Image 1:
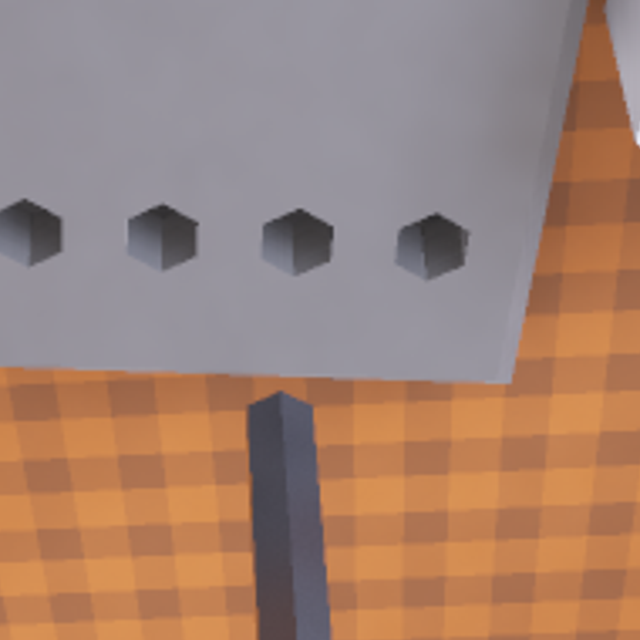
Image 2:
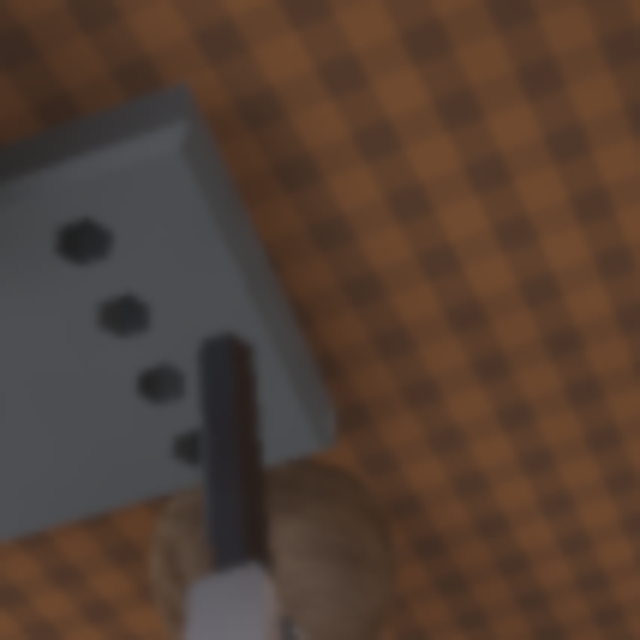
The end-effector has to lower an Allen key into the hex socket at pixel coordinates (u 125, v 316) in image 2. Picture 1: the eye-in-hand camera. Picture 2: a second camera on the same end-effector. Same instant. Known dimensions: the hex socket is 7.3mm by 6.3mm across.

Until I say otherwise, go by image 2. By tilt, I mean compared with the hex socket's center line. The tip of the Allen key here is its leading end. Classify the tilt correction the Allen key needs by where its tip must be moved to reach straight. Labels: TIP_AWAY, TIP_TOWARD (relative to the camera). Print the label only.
TIP_TOWARD
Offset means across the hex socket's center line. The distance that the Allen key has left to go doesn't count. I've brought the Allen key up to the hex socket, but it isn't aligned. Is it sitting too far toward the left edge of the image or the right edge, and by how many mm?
The right edge, 11.3 mm
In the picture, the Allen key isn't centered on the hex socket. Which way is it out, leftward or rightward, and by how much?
Rightward, 11.3 mm
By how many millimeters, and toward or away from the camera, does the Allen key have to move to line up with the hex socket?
3.0 mm away from the camera.
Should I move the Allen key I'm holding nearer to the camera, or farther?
I should move it farther.
